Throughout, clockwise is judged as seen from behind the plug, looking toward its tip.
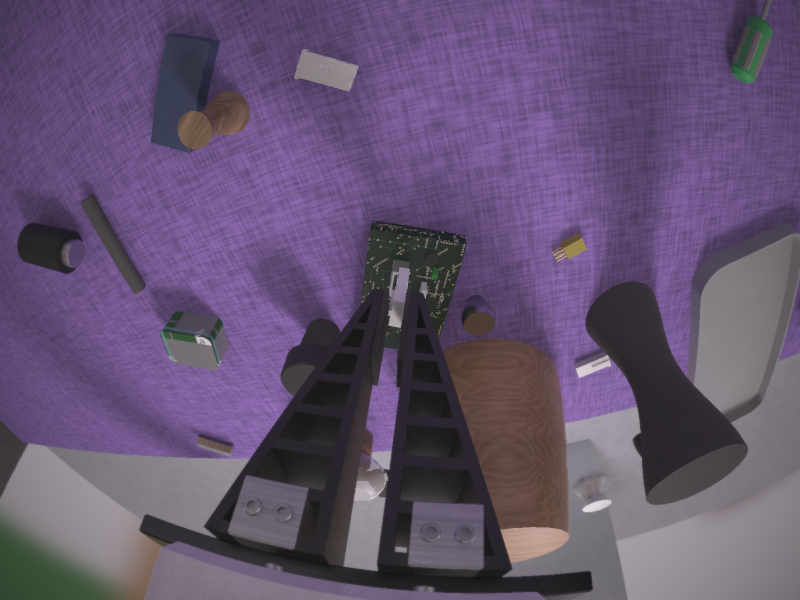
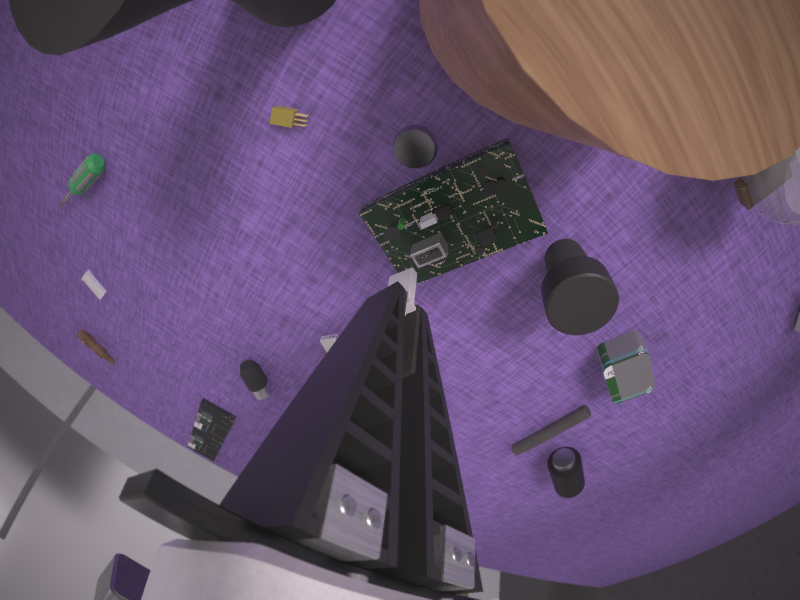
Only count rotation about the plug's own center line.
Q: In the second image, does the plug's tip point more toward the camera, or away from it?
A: Away

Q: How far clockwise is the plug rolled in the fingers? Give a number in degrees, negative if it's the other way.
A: 8
